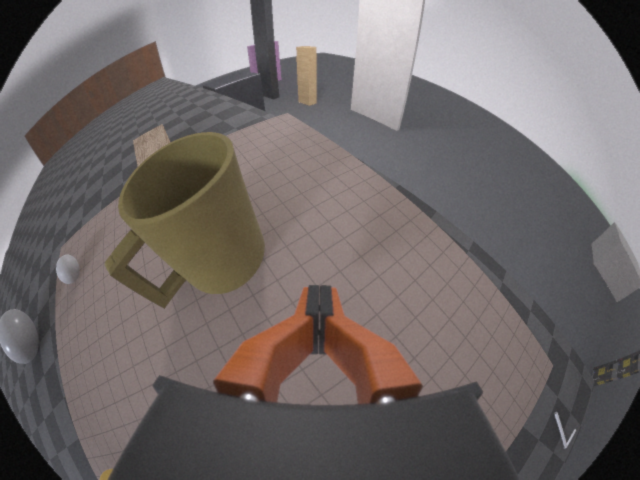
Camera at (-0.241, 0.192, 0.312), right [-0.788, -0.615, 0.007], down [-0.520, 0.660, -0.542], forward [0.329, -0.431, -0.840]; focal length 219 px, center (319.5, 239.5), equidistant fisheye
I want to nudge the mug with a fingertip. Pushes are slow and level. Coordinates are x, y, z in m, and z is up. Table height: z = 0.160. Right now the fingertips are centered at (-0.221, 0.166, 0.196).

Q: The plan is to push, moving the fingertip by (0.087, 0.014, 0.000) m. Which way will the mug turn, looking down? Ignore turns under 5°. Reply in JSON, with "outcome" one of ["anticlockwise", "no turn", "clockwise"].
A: {"outcome": "no turn"}

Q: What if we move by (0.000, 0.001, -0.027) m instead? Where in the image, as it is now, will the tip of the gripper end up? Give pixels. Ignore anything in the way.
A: (318, 317)

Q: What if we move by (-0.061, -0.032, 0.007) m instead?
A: (443, 315)

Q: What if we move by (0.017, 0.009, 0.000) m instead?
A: (285, 297)

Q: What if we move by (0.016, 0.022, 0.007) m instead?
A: (268, 314)

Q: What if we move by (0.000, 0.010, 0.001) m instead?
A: (307, 318)
